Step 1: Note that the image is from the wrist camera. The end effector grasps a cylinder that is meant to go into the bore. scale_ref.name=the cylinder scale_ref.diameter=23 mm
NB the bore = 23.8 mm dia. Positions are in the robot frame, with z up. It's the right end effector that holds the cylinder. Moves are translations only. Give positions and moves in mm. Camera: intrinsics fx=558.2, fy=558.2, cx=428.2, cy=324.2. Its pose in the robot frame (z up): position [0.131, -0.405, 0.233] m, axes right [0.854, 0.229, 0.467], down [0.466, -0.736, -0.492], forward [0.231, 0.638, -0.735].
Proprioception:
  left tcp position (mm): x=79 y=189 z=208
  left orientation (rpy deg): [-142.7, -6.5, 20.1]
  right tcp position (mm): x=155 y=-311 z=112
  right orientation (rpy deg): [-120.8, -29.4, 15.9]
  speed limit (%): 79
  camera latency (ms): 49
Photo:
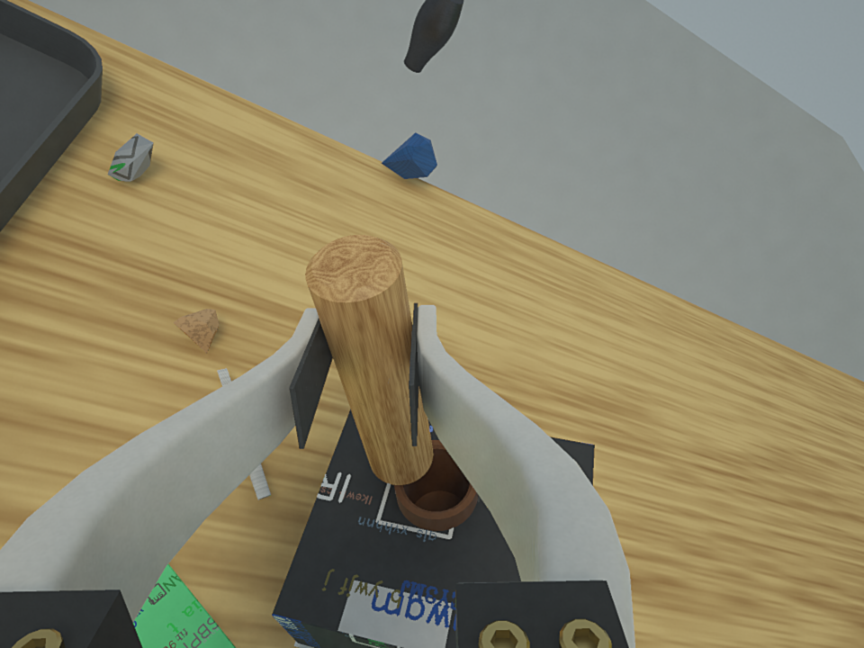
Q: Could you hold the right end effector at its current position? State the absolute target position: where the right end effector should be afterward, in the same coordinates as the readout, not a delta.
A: x=155 y=-311 z=112

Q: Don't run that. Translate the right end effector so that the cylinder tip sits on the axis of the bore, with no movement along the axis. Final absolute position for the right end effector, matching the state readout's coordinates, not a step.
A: x=167 y=-316 z=119
